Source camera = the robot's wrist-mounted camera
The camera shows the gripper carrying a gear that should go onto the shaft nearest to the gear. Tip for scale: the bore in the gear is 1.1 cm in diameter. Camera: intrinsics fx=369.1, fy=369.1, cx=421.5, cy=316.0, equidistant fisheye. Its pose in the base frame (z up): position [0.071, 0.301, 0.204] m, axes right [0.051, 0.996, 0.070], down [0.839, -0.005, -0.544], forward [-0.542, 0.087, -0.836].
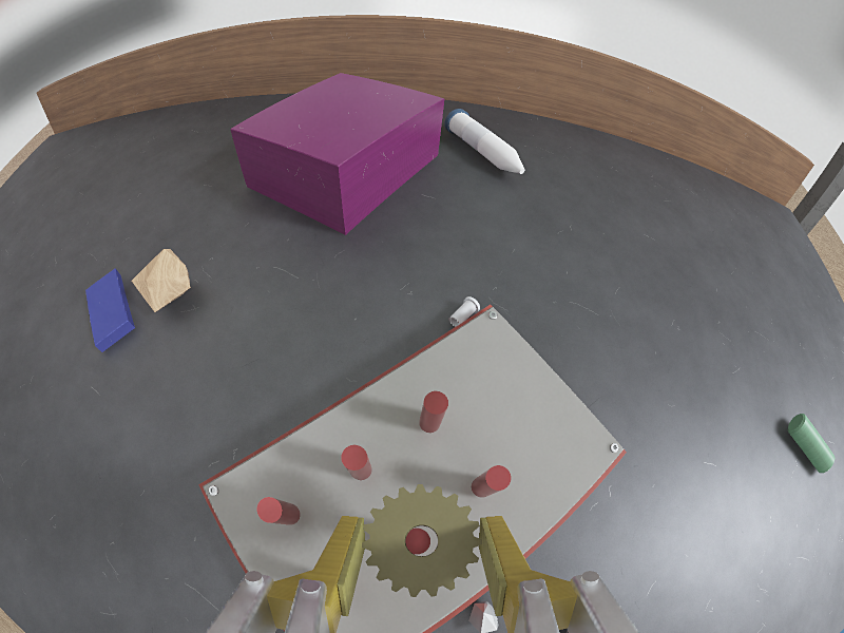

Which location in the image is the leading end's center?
[421, 541]

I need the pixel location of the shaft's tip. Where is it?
[416, 541]

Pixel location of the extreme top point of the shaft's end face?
[416, 528]

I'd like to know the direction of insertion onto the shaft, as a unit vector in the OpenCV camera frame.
[-0.07, 0.54, 0.84]

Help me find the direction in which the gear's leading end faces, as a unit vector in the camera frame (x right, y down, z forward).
[0.00, 0.58, 0.81]

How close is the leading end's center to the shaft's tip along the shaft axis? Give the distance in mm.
Hard to tell when looking along the axis: probably 9 to 25 mm. A look from the side would help.

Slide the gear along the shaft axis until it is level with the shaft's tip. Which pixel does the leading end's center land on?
[419, 540]

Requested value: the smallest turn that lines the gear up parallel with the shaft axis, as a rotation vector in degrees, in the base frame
[-4, 3, 0]

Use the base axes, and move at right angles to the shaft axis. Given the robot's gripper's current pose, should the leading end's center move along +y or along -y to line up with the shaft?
-y

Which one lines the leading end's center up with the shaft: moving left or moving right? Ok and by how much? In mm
Left, 0.9 mm

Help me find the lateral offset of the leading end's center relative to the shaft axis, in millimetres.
1.1 mm
